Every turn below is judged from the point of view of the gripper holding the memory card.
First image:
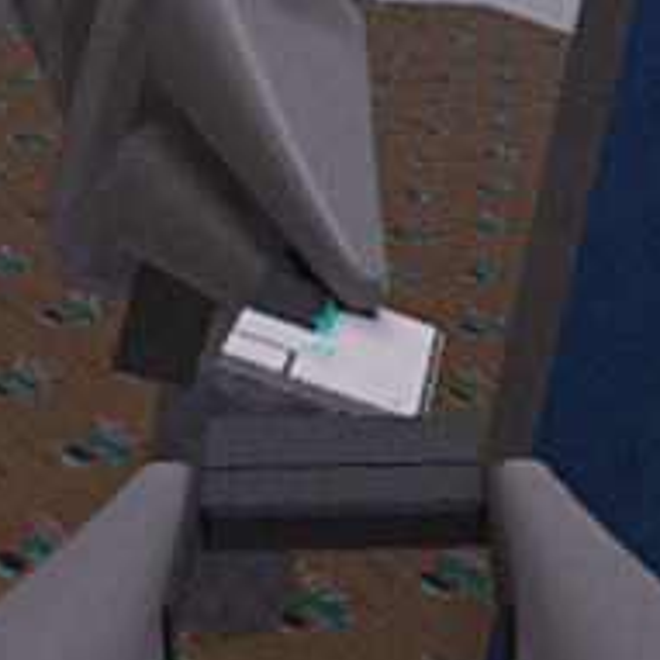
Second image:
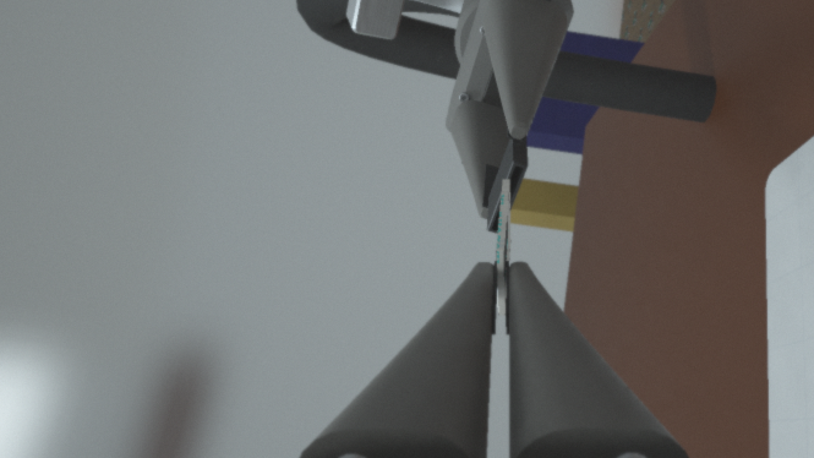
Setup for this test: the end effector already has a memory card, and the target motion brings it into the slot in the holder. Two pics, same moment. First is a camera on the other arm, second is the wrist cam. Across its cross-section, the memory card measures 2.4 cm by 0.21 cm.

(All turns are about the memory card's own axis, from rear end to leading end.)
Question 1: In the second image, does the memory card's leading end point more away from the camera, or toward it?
away
